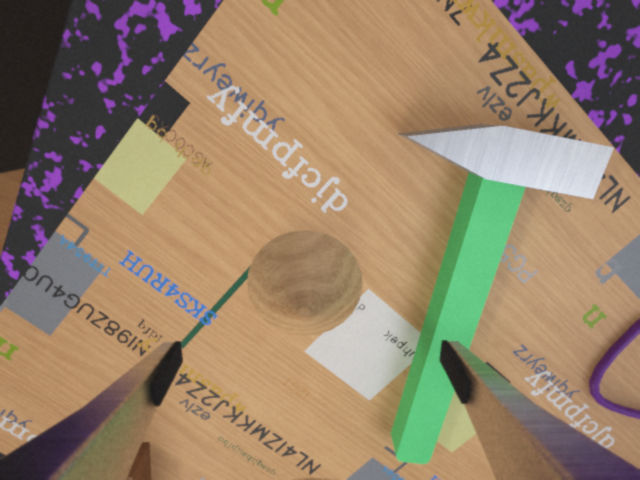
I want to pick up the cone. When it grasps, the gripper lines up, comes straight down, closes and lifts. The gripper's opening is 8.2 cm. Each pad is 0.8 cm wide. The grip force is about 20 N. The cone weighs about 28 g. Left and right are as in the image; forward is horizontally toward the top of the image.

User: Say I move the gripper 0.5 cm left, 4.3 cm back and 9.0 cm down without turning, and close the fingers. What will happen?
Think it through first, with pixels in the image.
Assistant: Open fingertips: (232, 324) and (375, 324)
Their height above the table: 1.8 cm
Way in: clear.
The fingers overlap it by 0.5 cm from their tips.
They meet a corner or a slope.
That's too steep for friction to hold.
Answer: It slips out as the fingers close.
